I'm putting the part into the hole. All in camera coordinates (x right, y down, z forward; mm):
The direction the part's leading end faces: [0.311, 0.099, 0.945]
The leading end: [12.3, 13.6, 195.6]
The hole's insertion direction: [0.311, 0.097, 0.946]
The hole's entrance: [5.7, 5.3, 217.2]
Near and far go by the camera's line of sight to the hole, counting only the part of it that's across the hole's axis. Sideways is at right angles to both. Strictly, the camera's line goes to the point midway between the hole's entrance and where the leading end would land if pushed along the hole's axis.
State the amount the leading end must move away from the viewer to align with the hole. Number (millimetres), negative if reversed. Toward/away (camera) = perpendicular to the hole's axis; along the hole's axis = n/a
15

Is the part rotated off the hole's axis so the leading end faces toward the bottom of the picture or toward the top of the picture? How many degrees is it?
0°

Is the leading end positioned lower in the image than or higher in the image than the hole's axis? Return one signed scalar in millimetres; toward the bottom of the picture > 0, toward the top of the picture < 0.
8
